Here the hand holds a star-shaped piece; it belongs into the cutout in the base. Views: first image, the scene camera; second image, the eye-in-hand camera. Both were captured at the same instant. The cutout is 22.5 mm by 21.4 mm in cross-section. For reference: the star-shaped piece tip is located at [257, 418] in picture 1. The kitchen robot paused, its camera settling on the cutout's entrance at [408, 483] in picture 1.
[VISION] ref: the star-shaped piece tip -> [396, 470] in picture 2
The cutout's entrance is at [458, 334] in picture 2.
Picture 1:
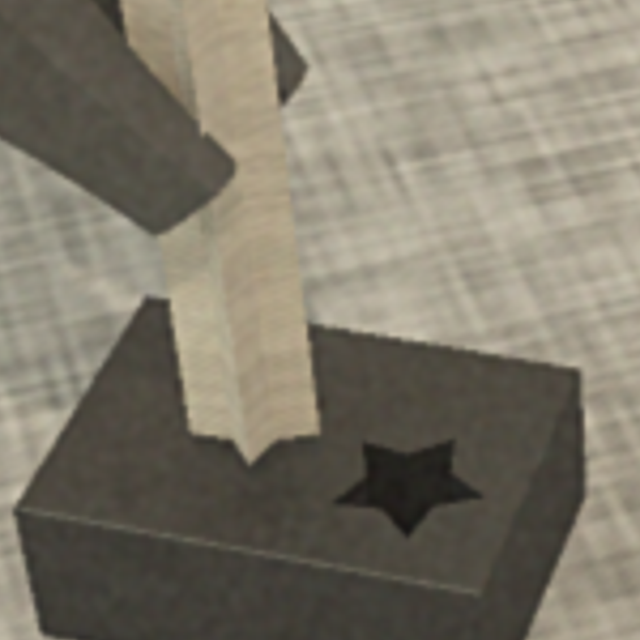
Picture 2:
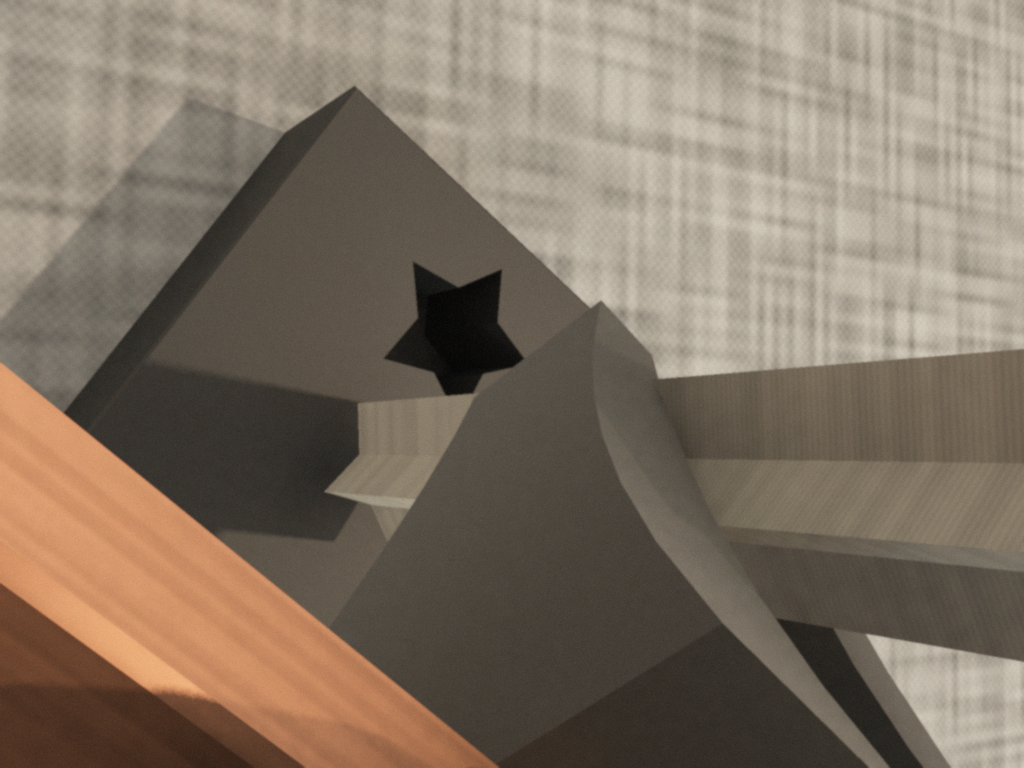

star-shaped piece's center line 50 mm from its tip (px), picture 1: [218, 137]
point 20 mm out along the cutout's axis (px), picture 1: [397, 379]
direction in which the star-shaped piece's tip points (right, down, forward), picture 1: [0.01, 0.73, 0.69]
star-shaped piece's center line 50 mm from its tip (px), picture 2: [645, 480]
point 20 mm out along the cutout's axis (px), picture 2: [537, 320]
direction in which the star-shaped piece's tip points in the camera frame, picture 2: [-0.52, 0.05, 0.85]
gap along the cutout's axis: 7.8 mm
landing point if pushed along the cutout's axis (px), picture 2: [370, 469]
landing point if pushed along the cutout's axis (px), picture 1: [263, 458]

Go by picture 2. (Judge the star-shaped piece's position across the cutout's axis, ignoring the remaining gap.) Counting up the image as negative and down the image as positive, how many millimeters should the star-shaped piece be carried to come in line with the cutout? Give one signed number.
-16.9 mm

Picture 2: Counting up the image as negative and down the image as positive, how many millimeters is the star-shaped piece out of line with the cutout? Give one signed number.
+16.9 mm

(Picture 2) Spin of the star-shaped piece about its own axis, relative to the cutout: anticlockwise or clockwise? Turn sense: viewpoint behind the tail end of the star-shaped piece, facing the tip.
clockwise

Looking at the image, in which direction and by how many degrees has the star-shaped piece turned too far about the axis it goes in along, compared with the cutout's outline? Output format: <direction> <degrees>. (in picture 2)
clockwise 4

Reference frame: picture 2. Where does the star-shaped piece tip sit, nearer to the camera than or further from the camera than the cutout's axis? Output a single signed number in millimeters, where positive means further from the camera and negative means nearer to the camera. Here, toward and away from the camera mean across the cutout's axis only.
-14.5

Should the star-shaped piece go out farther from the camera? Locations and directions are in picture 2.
Yes
